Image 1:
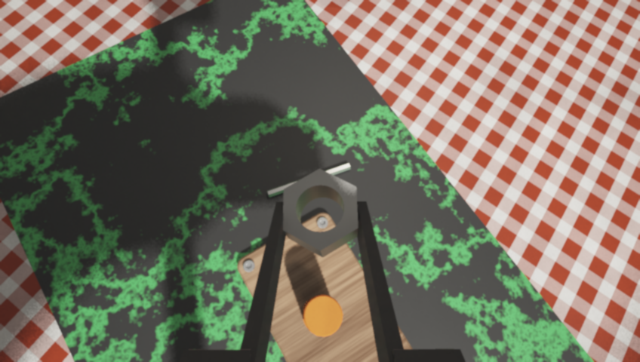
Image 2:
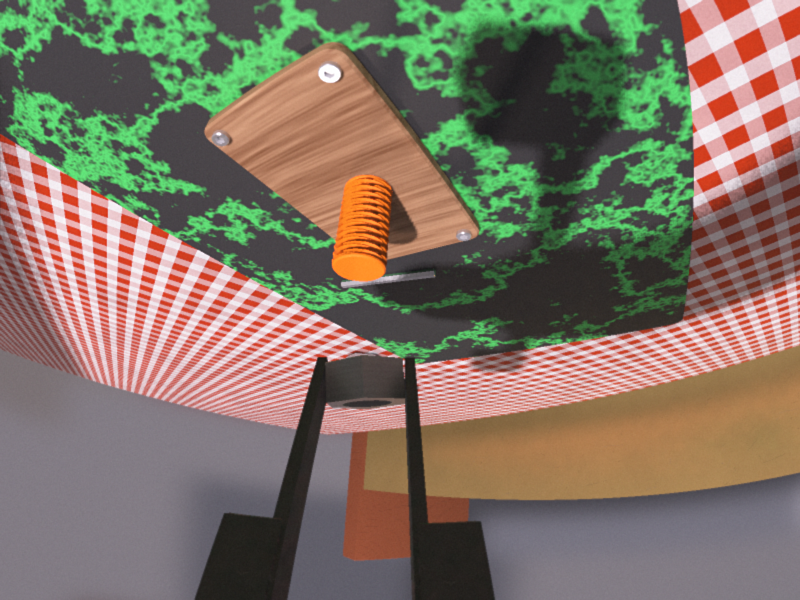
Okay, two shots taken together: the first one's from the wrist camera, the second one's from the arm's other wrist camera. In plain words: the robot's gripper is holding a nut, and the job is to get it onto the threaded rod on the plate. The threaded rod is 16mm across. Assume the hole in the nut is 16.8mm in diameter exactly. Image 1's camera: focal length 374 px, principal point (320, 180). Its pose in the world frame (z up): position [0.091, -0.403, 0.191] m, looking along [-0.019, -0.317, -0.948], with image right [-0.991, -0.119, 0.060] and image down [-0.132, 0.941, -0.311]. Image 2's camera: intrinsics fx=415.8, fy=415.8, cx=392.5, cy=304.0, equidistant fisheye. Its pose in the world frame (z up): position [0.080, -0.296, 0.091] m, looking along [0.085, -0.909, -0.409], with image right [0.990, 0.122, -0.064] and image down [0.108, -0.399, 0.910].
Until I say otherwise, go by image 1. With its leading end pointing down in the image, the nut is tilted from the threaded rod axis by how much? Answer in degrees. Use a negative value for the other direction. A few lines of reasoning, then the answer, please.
Leading end at (322, 218)
10 mm back along its center line: (320, 210)
If it were straight, that would be at (324, 212)
The difference has a component of 1.5 px up in the image
At about 2.76 px/mm, that's 1.5 / 2.76 = 0.5 mm
Its back end leans asin(0.5 / 10) = 3° that way, so its leading end points down in the image
So: 3
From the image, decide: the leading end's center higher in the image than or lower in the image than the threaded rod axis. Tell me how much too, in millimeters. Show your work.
Leading end at (322, 218), threaded rod at (323, 315)
Gap along the axis ≈ 18.0 mm
Pushed straight on, it lands at (319, 227)
Its miss has a component of 87.7 px up in the image
Scale that way ≈ 2.5 px/mm
Offset = 87.7 / 2.5 = 35.1 mm
So: higher, 35.1 mm
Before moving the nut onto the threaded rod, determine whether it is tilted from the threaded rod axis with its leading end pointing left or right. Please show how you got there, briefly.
Leading end at (322, 218)
10 mm back along its center line: (320, 210)
If it were straight, that would be at (324, 212)
The difference has a component of 3.7 px left
At about 2.82 px/mm, that's 3.7 / 2.82 = 1.3 mm
Its back end leans asin(1.3 / 10) = 7° that way, so its leading end points right
So: right
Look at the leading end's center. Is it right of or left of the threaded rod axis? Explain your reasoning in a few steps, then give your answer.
Leading end at (322, 218), threaded rod at (323, 315)
Gap along the axis ≈ 18.0 mm
Pushed straight on, it lands at (319, 227)
Its miss has a component of 3.5 px left
Scale that way ≈ 2.44 px/mm
Offset = 3.5 / 2.44 = 1.4 mm
So: left
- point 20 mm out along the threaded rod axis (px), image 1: (327, 317)
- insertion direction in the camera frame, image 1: [-0.06, 0.31, 0.95]
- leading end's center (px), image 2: (365, 364)
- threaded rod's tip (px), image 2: (358, 269)
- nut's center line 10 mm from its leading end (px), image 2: (366, 393)
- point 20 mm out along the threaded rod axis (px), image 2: (351, 335)
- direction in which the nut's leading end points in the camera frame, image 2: [-0.07, -0.93, 0.36]
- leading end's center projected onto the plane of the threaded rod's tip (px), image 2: (369, 317)
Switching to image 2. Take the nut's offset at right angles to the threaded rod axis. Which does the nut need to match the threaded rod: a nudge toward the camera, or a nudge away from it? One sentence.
It needs a nudge toward the camera.
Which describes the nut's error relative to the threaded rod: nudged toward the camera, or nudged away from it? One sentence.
It's nudged away from the camera.
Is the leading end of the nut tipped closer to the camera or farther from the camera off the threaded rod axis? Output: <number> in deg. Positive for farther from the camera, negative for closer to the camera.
-2
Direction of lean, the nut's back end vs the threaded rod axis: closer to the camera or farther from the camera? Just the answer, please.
farther
